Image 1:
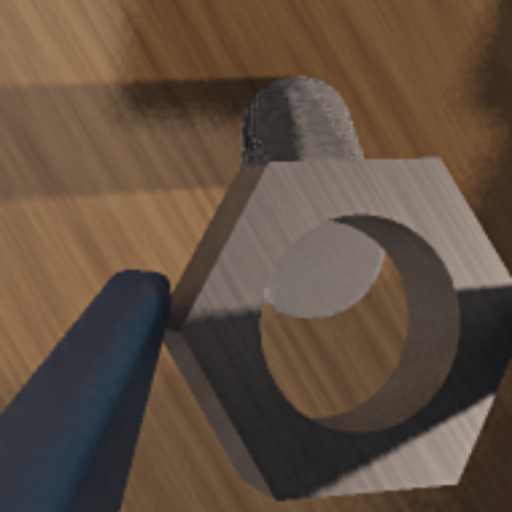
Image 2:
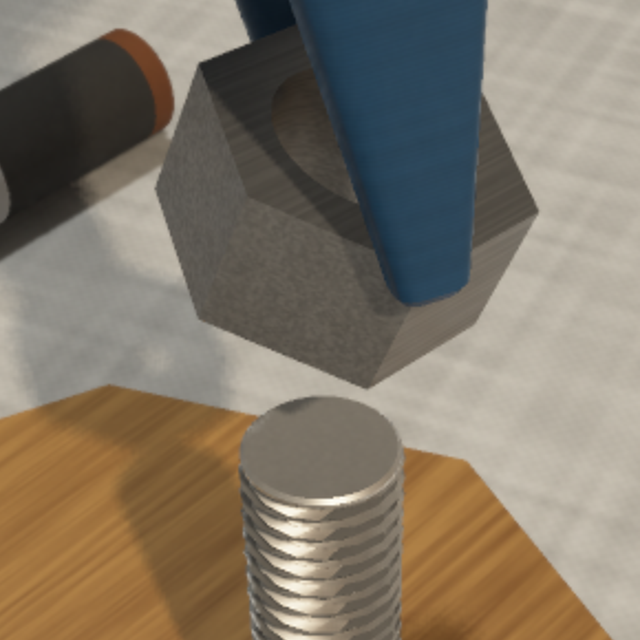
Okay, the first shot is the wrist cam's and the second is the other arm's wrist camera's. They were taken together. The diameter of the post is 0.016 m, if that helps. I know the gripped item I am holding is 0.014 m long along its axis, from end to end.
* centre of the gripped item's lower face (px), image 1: (319, 317)
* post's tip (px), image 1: (312, 247)
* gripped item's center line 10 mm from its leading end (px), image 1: (349, 320)
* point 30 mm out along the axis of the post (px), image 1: (326, 355)
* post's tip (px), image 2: (320, 446)
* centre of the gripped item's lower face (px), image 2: (315, 260)
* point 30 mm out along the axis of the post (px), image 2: (312, 170)
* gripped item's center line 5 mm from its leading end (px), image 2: (334, 217)
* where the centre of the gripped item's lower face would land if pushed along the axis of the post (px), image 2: (320, 444)
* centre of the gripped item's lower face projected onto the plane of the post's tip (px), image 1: (310, 246)
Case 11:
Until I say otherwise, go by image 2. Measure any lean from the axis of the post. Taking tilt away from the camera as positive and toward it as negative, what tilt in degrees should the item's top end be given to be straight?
+7°
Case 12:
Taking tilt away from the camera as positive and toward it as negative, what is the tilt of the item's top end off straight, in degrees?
-7°
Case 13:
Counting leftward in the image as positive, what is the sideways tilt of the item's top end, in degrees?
-20°
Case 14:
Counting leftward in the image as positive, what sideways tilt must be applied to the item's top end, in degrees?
20°
